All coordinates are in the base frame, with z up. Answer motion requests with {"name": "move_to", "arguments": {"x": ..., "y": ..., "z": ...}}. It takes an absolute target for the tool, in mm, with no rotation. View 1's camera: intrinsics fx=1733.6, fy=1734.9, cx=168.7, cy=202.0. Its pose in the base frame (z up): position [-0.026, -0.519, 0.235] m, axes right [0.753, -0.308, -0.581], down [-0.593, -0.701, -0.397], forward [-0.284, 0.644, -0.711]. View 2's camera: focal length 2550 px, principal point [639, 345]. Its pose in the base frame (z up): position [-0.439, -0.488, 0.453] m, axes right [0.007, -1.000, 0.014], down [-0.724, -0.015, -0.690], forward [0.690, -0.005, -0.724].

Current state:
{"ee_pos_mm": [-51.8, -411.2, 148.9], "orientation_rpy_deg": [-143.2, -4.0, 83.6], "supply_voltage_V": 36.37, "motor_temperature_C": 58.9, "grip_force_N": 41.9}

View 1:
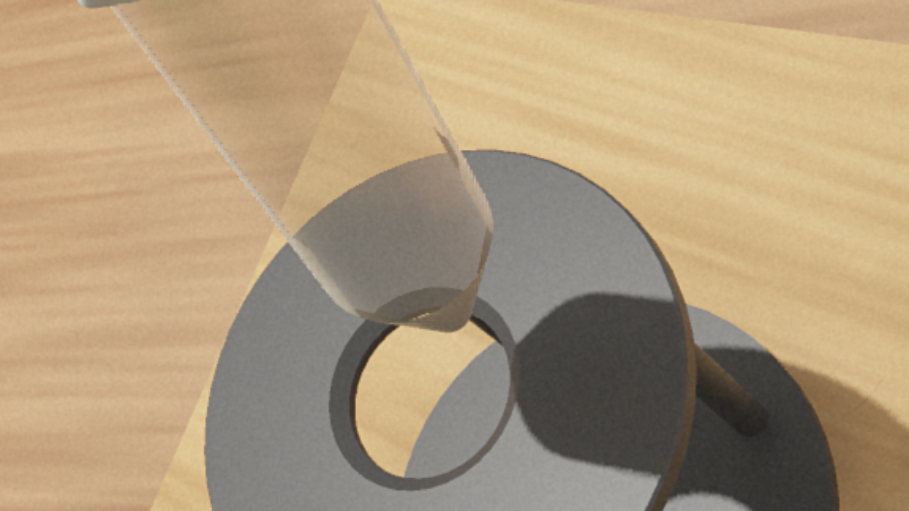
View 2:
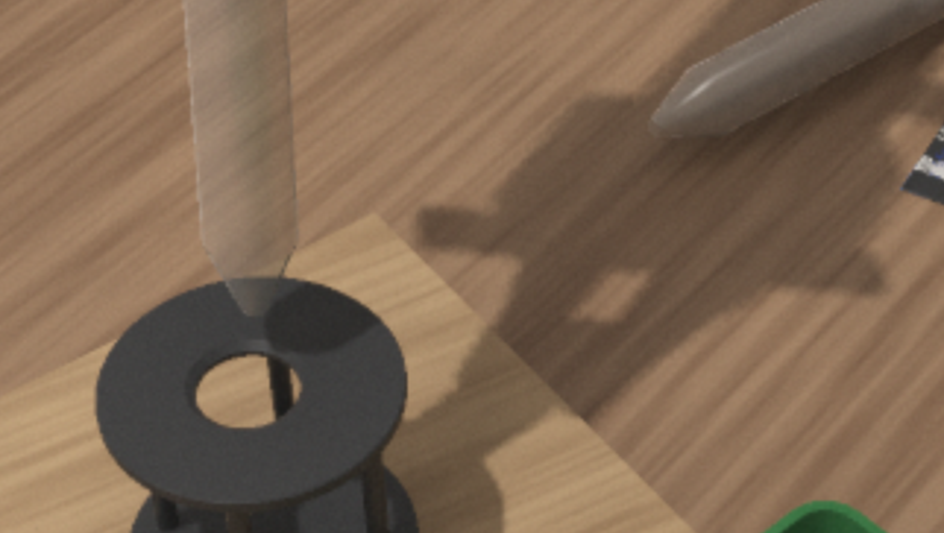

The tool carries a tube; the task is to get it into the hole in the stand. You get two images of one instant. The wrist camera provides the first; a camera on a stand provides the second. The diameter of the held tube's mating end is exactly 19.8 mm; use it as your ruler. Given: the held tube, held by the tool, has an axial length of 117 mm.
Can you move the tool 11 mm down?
{"name": "move_to", "arguments": {"x": -51.8, "y": -411.2, "z": 137.9}}
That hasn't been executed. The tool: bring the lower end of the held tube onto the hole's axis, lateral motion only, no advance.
{"name": "move_to", "arguments": {"x": -62.2, "y": -409.6, "z": 148.9}}
